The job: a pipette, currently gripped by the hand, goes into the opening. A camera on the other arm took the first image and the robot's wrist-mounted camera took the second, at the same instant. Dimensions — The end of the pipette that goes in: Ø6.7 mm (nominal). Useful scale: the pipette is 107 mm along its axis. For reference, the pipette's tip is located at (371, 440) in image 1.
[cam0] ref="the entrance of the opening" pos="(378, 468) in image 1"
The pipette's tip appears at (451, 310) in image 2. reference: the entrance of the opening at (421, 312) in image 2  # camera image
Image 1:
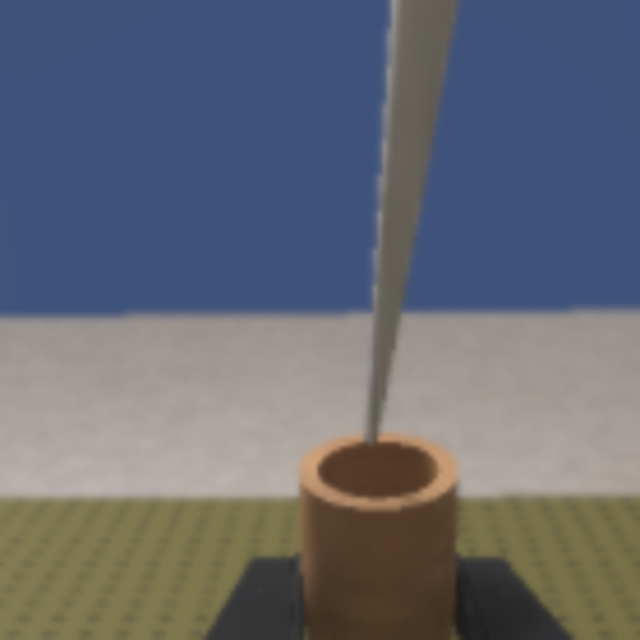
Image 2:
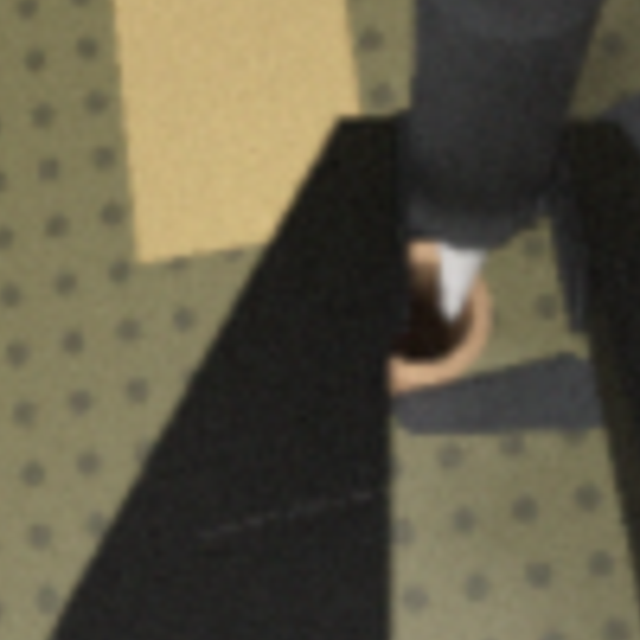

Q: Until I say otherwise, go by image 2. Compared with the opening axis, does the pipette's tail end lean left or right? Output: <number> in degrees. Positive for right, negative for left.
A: -1

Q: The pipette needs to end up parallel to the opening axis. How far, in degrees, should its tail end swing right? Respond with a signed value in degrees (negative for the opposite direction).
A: 1

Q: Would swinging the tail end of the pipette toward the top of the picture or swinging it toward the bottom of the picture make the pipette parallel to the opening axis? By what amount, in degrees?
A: down, 7°

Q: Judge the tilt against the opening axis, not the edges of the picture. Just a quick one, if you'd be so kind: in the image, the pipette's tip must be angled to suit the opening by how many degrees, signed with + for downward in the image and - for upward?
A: -7°

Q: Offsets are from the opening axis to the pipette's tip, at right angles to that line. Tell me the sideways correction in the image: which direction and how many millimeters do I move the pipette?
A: Left, 3.3 mm

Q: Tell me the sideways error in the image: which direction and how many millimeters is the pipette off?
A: Right, 3.3 mm
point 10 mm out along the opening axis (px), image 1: (377, 379)
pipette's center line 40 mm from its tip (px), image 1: (424, 6)
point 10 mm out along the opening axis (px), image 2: (425, 306)
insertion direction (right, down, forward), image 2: [-0.02, 0.26, 0.96]
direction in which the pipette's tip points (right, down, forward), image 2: [0.01, 0.37, 0.93]
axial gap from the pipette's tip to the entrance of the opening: 4.9 mm
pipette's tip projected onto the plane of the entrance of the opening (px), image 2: (449, 313)
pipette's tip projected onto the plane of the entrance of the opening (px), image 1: (371, 483)
